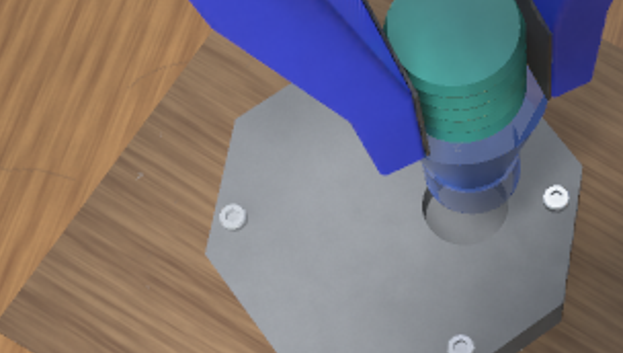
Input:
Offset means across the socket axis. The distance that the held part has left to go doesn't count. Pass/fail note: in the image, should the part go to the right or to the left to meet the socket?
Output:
To the left

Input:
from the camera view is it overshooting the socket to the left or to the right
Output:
to the right

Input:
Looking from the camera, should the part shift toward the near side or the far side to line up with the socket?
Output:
Far side

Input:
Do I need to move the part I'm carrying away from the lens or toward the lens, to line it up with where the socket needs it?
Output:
I need to move it away from the lens.
